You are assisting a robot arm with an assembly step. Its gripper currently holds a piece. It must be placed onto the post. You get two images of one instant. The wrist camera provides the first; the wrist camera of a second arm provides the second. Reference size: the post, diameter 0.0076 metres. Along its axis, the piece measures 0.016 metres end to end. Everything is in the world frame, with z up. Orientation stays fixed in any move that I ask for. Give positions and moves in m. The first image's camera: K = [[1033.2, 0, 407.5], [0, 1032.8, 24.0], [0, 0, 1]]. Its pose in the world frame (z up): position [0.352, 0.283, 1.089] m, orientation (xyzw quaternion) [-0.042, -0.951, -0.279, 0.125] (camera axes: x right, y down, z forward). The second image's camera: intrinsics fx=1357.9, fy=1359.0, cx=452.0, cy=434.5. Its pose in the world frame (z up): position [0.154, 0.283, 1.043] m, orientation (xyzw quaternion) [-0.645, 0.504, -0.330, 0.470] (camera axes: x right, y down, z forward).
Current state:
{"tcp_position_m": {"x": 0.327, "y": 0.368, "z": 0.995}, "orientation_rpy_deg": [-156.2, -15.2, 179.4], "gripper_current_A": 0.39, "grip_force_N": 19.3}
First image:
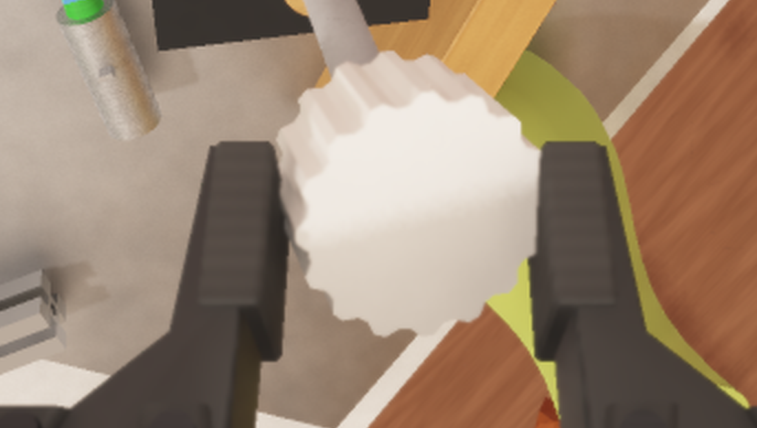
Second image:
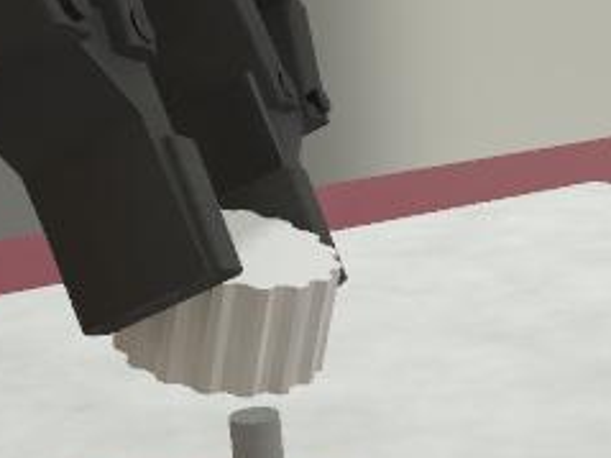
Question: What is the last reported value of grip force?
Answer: 19.3 N
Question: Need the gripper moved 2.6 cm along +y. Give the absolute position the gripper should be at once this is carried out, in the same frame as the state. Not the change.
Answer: {"x": 0.327, "y": 0.394, "z": 0.995}
